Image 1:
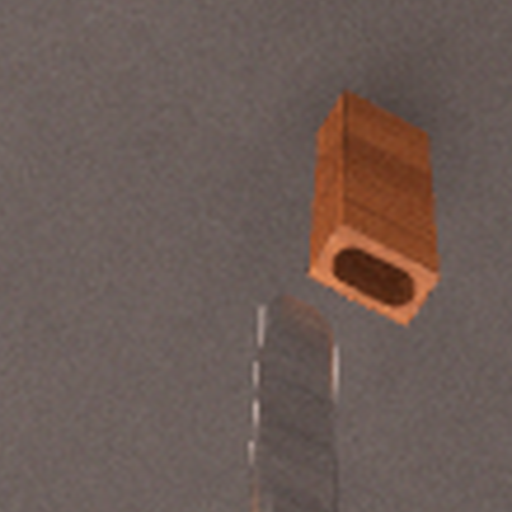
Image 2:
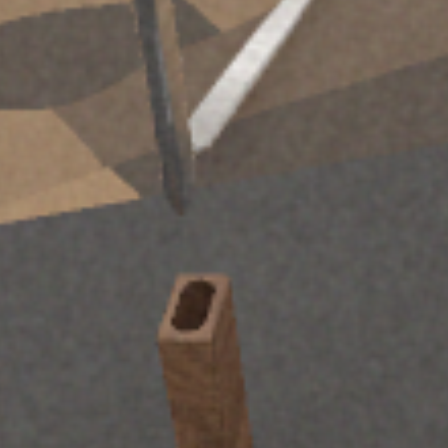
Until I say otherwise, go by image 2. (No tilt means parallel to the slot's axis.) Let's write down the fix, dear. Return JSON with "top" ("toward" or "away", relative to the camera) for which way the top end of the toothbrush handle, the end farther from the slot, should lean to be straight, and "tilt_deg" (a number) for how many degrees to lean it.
{"top": "away", "tilt_deg": 2}
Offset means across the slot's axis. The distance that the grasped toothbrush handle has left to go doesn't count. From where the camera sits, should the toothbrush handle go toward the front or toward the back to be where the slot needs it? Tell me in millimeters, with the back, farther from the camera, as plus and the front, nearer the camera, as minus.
-9.0 mm
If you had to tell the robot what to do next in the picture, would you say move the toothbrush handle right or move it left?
I'd say move it left.
